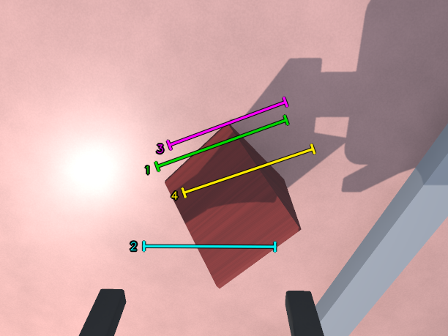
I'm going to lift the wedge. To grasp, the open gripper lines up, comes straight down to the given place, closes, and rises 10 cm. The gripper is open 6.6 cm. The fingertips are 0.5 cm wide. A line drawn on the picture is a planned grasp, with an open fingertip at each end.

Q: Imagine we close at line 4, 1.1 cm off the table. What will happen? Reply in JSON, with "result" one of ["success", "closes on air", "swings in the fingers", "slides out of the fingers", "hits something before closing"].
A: {"result": "hits something before closing"}
